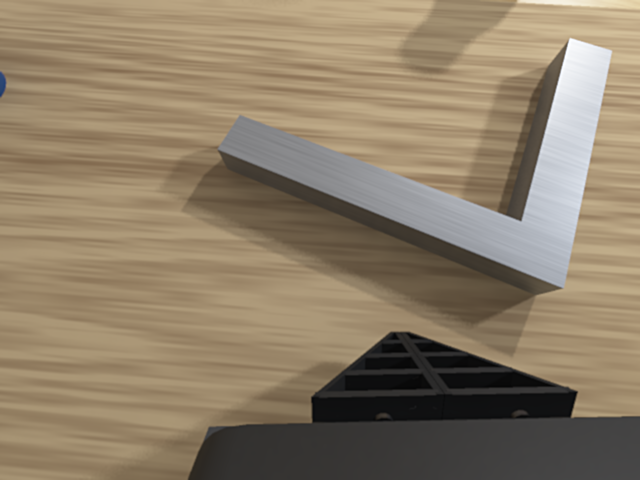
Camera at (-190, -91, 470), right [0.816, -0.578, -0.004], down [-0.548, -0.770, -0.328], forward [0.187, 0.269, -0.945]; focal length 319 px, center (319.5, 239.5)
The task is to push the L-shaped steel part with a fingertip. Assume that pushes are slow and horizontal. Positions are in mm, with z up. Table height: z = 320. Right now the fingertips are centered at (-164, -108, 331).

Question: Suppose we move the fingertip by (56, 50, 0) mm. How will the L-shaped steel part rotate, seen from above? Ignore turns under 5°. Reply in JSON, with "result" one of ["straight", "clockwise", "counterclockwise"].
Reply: {"result": "clockwise"}
